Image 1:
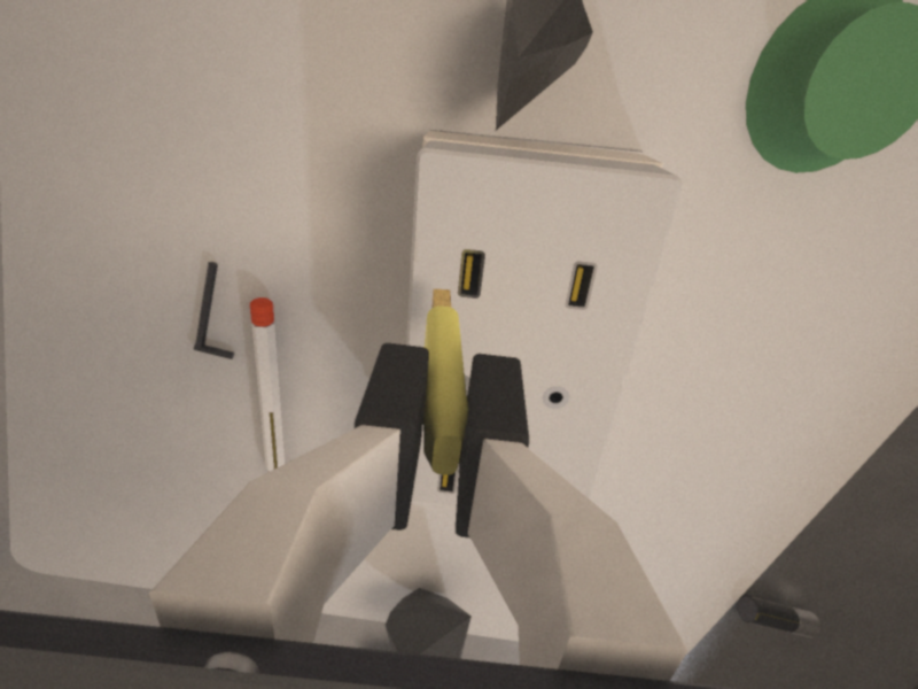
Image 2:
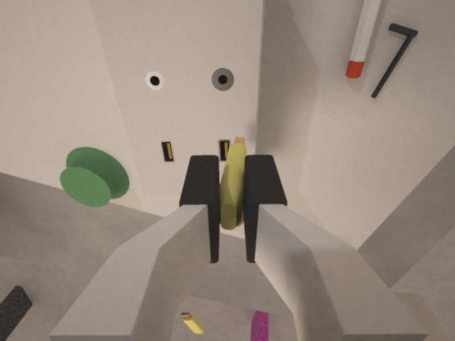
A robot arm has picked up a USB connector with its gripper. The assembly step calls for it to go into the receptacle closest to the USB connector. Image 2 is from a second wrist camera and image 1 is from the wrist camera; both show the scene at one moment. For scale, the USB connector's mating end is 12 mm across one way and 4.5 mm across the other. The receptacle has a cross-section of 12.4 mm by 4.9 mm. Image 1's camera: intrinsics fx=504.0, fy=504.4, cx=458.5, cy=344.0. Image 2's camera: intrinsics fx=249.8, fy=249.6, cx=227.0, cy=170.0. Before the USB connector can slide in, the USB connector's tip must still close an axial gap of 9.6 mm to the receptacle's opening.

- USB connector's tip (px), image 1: [439, 308]
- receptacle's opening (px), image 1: [471, 274]
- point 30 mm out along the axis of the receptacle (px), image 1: [468, 319]
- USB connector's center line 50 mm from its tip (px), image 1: [445, 446]
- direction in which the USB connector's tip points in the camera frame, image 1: [-0.05, -0.57, 0.82]
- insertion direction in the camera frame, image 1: [0.04, -0.46, 0.89]
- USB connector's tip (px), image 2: [239, 148]
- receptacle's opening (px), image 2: [224, 151]
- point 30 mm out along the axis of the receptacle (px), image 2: [224, 186]
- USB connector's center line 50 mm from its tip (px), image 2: [229, 212]
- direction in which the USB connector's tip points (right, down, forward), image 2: [0.11, -0.48, 0.87]
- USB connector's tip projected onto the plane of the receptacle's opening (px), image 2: [238, 139]
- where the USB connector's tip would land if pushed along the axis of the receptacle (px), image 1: [442, 294]

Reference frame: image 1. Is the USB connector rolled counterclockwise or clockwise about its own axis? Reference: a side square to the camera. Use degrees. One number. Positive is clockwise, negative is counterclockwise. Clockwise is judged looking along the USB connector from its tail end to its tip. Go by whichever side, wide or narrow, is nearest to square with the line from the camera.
7

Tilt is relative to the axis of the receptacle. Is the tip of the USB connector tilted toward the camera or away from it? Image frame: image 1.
toward

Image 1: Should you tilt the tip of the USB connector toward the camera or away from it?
away

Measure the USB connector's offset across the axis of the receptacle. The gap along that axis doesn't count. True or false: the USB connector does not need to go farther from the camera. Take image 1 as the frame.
True

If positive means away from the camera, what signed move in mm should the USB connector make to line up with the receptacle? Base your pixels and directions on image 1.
-7.2 mm

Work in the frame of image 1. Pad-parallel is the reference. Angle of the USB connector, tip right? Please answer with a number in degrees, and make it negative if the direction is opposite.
-6

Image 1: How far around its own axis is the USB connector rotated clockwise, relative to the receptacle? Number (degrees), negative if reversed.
1

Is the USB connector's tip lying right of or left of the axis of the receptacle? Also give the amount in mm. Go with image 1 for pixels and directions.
left, 7.3 mm

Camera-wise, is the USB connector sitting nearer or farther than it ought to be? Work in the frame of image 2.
nearer

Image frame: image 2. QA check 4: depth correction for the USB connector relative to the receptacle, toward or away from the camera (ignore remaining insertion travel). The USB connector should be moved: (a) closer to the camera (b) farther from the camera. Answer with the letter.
b
